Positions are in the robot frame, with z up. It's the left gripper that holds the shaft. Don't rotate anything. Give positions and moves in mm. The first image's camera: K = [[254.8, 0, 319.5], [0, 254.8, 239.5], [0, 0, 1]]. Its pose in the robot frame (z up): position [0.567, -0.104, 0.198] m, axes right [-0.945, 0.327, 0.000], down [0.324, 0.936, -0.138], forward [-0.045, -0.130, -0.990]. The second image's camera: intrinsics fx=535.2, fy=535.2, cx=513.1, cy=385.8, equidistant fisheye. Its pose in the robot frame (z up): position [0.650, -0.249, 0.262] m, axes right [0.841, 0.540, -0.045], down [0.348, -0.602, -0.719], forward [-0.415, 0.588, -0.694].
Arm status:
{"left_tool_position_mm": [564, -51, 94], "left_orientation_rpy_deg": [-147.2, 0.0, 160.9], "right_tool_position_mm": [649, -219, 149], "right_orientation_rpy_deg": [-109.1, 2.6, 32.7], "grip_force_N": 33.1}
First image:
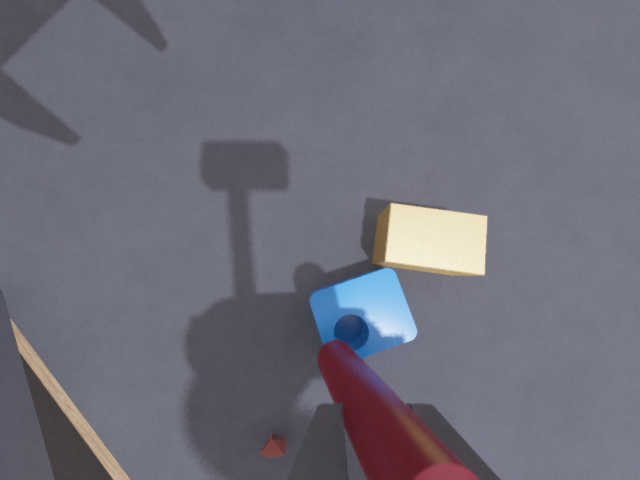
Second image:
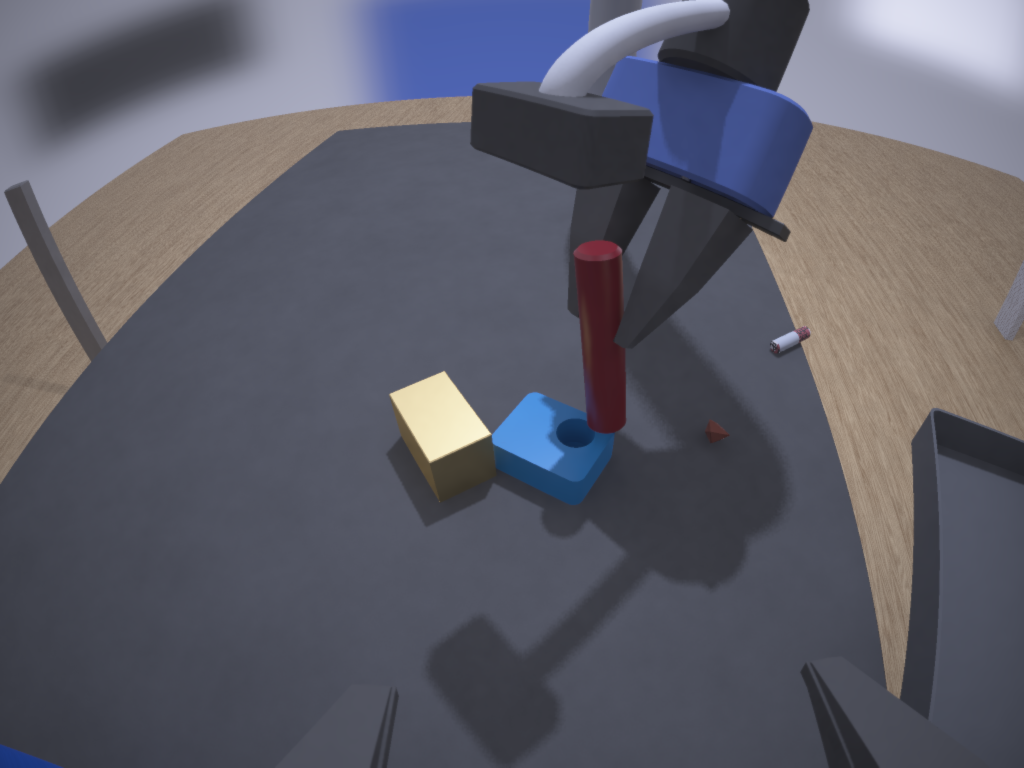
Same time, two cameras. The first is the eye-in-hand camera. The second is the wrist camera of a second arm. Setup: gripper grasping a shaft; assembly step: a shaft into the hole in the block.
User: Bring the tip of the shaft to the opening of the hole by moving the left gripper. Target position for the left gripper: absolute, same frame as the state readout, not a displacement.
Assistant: [549, -60, 86]
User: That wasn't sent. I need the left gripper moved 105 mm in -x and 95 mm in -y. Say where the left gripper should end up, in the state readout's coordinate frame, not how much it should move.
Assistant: [459, -146, 94]
